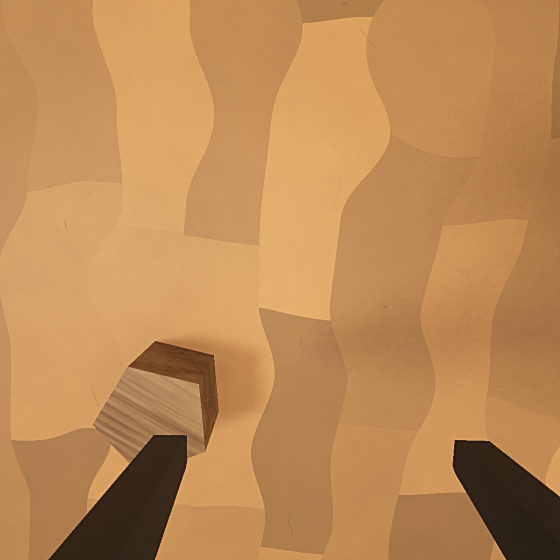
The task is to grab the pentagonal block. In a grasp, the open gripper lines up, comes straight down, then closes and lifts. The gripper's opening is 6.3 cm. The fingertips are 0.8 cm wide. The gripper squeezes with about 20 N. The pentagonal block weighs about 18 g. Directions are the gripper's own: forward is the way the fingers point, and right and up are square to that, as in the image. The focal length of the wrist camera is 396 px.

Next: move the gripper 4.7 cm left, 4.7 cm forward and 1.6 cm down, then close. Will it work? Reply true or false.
true

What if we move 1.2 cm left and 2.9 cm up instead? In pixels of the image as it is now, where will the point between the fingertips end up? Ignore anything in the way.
[272, 329]

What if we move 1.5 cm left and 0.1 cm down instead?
[258, 452]

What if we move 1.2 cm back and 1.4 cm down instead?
[323, 542]

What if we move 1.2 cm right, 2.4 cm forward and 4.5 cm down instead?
[345, 543]

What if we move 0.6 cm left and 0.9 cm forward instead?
[293, 430]

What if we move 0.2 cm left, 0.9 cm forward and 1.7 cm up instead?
[308, 369]
